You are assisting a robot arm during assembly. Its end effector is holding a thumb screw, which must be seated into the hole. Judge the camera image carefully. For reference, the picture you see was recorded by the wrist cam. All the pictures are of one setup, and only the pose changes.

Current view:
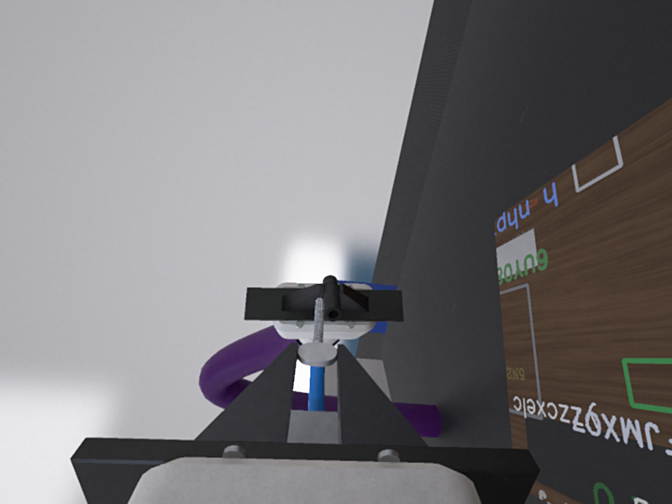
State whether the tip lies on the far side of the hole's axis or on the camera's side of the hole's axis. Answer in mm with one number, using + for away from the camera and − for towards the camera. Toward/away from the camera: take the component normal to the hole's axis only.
-8
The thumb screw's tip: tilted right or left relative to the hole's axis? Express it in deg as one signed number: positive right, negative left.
3.0
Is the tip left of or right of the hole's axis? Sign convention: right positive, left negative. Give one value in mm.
-6
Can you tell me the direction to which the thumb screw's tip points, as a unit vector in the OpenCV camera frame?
[-0.02, -0.40, 0.91]

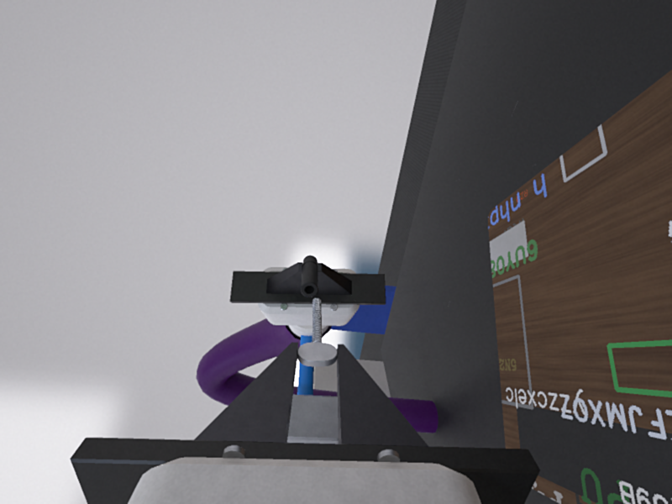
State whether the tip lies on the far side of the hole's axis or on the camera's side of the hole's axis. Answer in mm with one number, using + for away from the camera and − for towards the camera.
0
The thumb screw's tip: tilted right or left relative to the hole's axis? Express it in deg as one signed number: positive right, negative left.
0.0
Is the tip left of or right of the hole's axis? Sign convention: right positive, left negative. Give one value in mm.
4
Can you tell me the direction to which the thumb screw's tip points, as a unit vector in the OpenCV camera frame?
[-0.06, -0.40, 0.91]

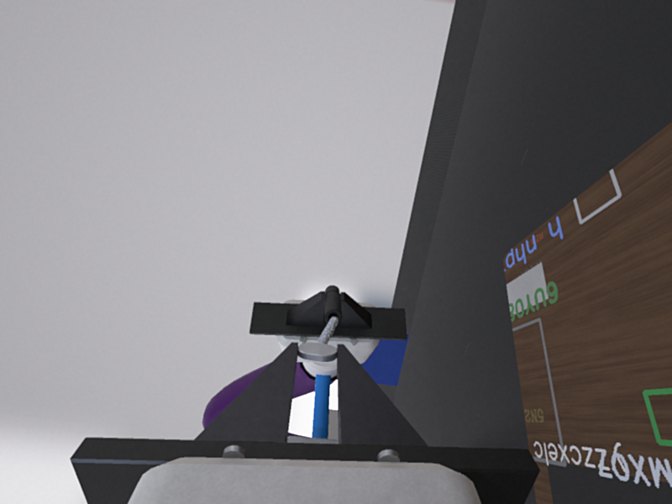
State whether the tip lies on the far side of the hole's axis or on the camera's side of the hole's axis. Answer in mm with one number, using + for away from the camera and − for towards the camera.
-2
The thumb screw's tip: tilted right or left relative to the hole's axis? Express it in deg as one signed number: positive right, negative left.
10.8
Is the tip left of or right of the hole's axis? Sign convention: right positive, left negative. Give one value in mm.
0
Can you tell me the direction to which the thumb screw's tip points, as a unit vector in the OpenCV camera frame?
[0.17, -0.11, 0.98]

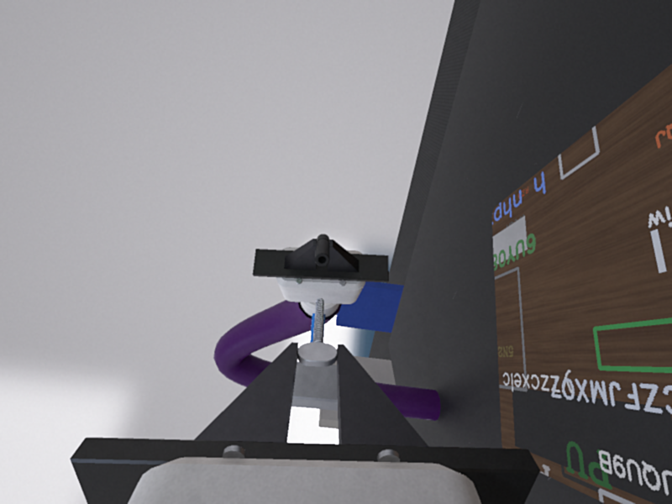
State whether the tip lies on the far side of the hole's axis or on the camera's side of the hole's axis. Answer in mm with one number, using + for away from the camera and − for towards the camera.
0
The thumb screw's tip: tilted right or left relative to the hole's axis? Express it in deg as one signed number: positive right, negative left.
0.0
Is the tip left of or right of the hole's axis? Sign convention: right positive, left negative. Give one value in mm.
0
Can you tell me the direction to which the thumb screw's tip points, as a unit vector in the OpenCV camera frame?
[-0.02, -0.40, 0.91]
